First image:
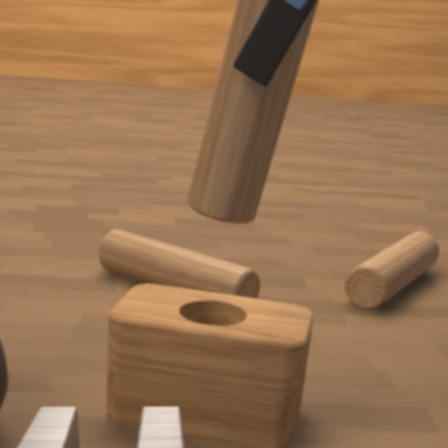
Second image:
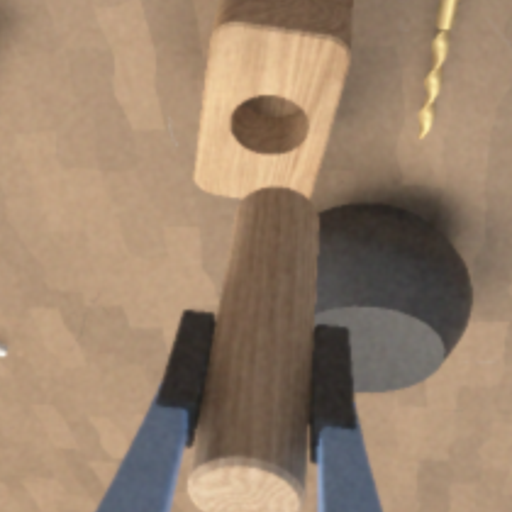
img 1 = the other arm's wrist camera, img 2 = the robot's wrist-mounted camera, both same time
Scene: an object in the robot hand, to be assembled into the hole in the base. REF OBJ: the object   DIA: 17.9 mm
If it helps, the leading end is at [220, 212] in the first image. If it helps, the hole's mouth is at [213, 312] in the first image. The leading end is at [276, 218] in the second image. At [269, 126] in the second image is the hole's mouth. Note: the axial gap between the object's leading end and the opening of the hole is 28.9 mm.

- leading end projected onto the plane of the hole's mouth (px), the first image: [211, 318]
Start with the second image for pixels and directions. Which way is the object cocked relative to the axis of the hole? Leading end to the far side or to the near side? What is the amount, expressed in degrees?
far side, 10°
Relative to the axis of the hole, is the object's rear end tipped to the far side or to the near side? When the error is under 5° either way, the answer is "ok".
near side
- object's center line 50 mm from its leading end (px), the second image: [256, 397]
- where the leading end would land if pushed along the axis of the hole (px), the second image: [286, 127]
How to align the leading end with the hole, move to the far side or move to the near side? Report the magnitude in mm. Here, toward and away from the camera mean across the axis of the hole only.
far side, 0.1 mm
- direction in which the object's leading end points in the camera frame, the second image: [0.16, -0.65, 0.74]
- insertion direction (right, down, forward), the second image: [0.15, -0.78, 0.61]
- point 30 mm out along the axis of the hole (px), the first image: [221, 204]
